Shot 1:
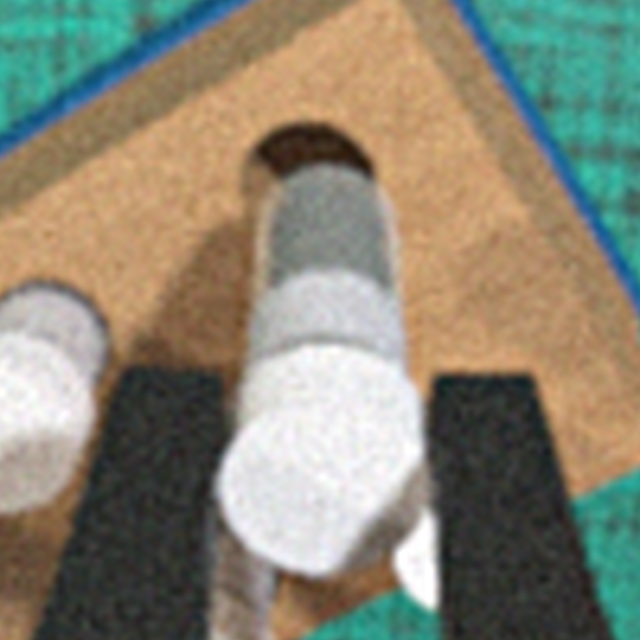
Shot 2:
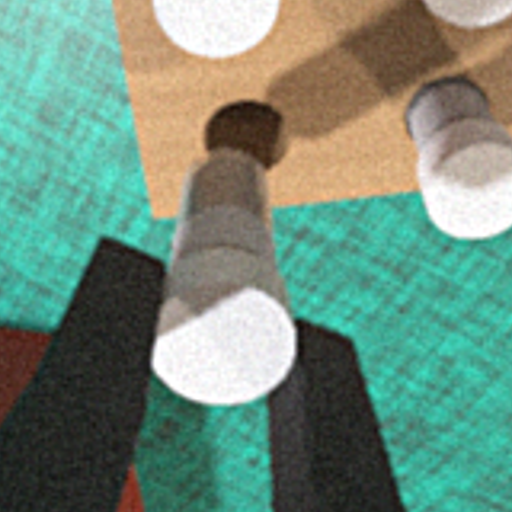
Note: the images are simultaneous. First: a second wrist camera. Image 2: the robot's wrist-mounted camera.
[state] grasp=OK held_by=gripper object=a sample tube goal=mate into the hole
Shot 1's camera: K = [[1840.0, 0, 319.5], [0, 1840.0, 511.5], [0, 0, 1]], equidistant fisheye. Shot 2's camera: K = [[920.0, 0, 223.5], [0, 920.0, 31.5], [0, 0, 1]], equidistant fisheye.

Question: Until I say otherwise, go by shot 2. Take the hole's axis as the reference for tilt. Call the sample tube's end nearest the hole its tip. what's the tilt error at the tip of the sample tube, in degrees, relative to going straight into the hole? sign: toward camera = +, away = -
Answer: -8°

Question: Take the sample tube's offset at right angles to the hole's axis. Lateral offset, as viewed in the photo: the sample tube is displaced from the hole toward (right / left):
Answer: Left

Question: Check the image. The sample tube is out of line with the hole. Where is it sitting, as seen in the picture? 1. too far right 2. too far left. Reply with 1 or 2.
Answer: 2

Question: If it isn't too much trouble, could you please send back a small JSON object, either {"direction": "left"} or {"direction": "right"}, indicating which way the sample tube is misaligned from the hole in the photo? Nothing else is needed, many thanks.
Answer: {"direction": "left"}
